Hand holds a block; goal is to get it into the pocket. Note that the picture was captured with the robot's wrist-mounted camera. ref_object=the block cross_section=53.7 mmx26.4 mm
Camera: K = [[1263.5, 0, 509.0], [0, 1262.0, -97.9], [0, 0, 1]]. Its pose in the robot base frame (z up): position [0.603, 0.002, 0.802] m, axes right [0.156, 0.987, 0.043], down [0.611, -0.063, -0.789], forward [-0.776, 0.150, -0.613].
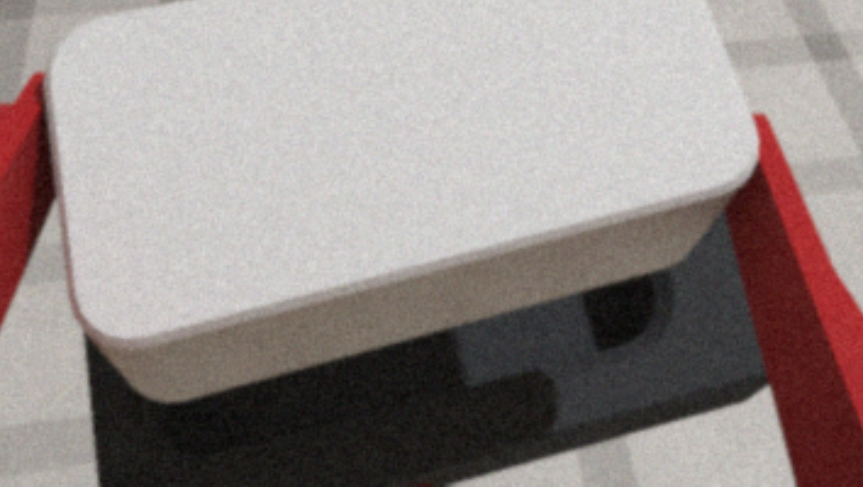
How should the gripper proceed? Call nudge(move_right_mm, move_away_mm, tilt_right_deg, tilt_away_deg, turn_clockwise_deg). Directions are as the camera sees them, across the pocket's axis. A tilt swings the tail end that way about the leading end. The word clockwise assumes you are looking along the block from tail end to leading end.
nudge(0.1, -0.4, 0, 1, 1)

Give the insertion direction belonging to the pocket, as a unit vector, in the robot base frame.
[-0.36, 0.00, -0.93]

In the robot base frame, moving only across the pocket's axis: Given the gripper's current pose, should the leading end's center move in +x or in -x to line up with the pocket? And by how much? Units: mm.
0.4 mm +x

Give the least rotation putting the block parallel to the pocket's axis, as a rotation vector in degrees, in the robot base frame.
[0, -1, 0]

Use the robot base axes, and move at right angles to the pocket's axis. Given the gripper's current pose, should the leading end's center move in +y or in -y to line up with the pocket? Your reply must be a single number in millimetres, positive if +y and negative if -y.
0.0

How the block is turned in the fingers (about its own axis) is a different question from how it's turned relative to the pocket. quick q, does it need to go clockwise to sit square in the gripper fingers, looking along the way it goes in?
yes

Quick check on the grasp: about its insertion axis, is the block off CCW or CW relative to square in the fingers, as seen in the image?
CCW
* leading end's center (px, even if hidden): [400, 193]
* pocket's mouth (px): [396, 265]
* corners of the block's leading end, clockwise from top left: [98, 135], [618, 17], [703, 252], [135, 408]
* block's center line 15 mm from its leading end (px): [404, 138]
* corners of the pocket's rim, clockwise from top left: [124, 201], [596, 97], [671, 329], [155, 466]
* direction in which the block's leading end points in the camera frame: [-0.10, 0.51, 0.86]
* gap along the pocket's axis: 22.9 mm
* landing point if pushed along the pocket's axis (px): [395, 261]
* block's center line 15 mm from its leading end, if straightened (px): [404, 136]
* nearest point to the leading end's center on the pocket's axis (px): [401, 198]
